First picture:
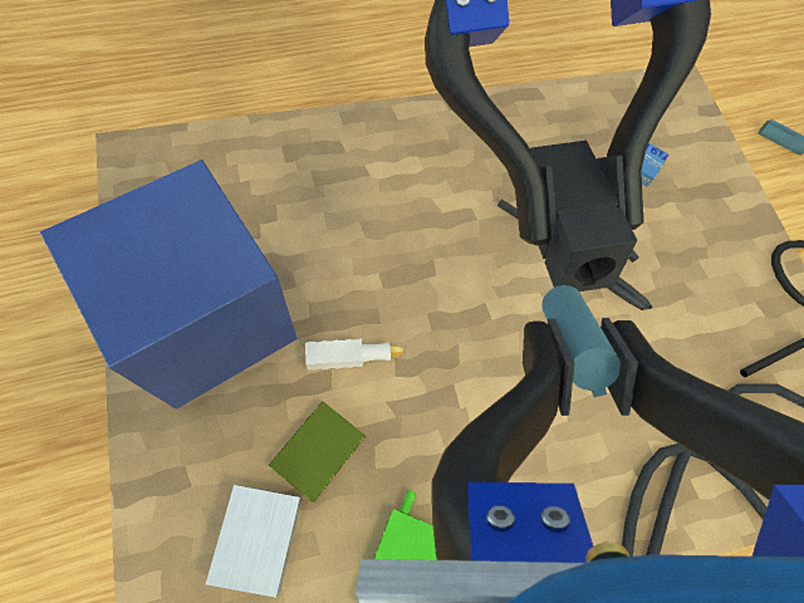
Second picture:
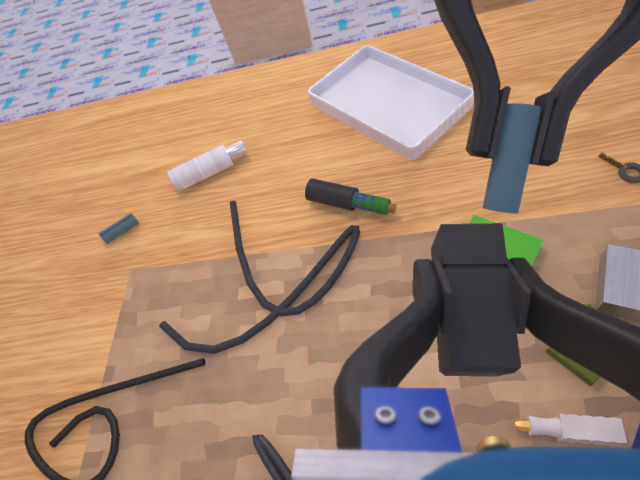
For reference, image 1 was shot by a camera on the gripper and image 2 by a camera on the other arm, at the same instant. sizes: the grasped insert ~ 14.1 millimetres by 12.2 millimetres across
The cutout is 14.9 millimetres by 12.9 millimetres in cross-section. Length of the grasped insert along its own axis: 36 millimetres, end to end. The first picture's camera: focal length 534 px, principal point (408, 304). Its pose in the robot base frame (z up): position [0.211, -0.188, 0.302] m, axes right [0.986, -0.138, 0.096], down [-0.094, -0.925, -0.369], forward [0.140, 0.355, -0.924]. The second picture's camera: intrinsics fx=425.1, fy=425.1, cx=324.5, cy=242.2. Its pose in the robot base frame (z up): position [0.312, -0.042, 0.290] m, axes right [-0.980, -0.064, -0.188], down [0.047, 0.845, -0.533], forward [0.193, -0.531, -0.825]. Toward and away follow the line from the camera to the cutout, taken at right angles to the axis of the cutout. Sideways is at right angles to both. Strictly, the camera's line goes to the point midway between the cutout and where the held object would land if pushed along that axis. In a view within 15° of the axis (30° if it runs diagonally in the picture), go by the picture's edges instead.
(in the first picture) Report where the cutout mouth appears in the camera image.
(595, 270)
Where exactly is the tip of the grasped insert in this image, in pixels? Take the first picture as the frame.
(562, 303)
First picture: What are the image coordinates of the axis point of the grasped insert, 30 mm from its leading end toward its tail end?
(588, 356)
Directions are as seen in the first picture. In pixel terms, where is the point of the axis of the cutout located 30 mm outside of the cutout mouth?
(631, 354)
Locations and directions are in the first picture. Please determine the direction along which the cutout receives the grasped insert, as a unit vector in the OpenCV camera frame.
[-0.16, -0.83, 0.54]
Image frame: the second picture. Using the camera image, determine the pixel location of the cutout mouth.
(463, 236)
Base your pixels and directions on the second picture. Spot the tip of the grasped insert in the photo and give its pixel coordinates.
(500, 210)
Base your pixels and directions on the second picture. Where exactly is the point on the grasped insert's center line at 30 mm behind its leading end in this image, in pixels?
(518, 124)
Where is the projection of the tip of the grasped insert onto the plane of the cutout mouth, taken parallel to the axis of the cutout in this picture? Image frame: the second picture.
(503, 236)
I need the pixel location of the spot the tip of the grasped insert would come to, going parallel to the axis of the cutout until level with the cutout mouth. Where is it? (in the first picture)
(552, 277)
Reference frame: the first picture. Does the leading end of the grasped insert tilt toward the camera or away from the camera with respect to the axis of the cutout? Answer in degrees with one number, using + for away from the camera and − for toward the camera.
32.3
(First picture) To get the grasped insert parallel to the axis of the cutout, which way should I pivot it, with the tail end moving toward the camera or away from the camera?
Away
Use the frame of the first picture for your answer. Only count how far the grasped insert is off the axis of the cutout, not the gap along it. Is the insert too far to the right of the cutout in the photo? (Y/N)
N
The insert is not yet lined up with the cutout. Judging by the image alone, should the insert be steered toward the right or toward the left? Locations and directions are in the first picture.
Toward the right
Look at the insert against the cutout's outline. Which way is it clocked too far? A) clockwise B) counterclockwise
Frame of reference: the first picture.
B
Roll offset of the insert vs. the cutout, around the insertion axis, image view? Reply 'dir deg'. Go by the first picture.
ccw 14.7
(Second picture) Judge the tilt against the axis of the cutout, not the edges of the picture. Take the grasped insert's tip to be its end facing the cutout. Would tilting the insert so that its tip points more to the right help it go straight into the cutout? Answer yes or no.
yes
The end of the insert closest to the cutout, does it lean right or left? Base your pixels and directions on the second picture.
It leans left.
